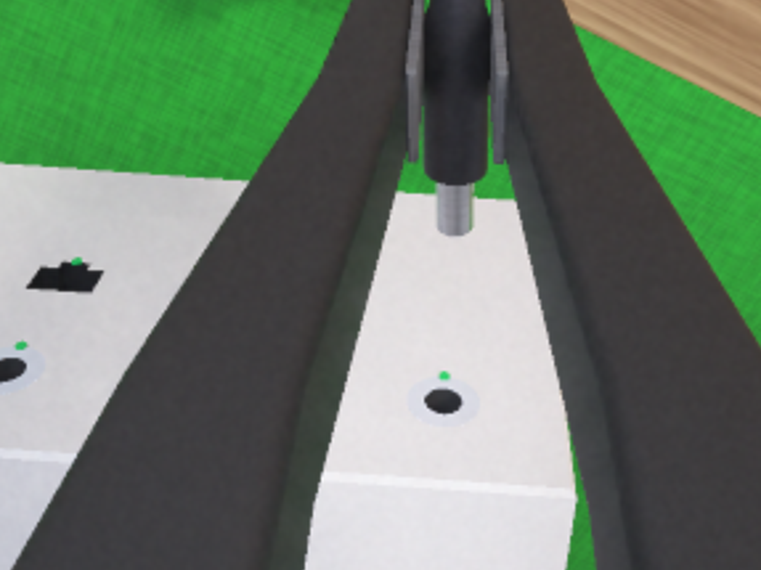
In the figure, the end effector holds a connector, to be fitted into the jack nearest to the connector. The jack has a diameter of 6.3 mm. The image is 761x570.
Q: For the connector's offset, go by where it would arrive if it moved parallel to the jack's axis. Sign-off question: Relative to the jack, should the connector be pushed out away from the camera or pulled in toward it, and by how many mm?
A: Out away from the camera, 2 mm
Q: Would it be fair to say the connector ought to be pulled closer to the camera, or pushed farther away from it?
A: pushed
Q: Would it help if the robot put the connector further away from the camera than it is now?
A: Yes
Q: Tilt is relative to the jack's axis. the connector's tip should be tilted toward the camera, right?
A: yes
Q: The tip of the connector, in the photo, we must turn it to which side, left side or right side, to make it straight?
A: left
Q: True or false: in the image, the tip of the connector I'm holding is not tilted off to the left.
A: True
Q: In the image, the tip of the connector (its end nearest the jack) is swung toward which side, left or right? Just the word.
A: right
